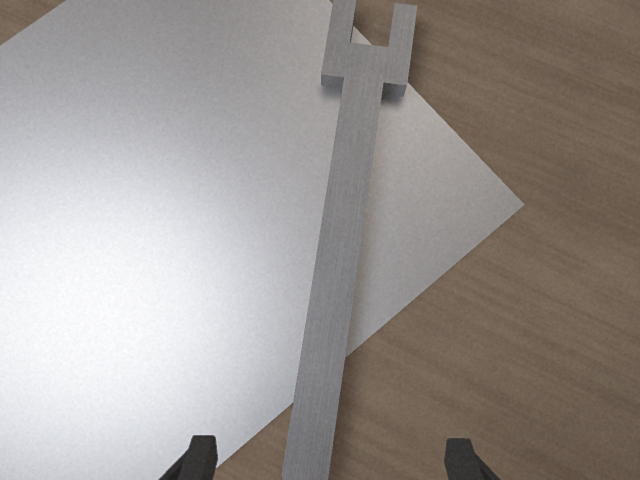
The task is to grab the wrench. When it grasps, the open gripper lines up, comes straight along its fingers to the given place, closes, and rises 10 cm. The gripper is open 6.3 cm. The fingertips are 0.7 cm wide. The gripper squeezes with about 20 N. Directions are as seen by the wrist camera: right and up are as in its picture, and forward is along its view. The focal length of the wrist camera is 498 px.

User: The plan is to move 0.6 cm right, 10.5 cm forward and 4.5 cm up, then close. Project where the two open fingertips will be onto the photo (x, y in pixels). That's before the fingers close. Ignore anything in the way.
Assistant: (274, 266) and (404, 266)

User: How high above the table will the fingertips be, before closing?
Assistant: 1.9 cm

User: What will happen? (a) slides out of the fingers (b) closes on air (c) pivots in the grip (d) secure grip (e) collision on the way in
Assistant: b

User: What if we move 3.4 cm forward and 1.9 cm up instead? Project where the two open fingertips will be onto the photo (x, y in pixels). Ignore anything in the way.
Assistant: (237, 352) and (420, 353)

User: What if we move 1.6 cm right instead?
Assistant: (274, 447) and (502, 450)

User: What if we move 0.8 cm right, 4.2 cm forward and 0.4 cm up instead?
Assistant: (262, 388) and (437, 390)

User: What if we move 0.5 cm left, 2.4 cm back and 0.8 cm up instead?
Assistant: (176, 456) and (450, 460)

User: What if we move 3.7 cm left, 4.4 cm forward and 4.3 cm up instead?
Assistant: (140, 280) and (312, 281)

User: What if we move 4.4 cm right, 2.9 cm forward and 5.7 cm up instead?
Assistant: (366, 243) and (554, 244)

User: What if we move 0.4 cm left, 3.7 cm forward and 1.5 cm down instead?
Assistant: (226, 445) and (405, 448)
